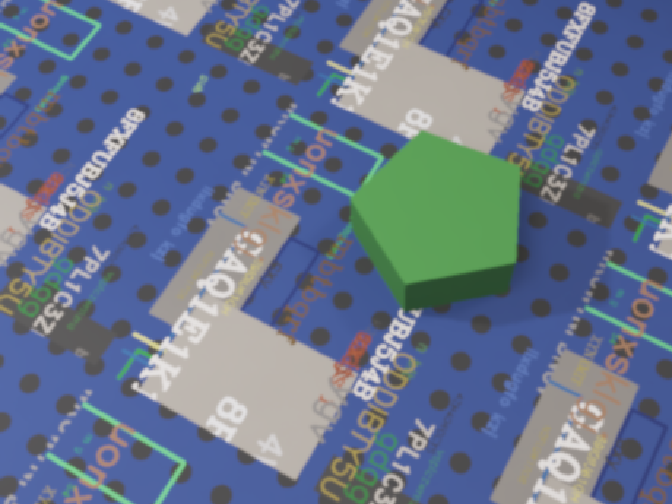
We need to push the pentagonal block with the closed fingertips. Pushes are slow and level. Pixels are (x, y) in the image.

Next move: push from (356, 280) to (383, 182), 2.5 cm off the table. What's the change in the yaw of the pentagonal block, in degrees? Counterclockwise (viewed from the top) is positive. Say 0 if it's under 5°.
-33
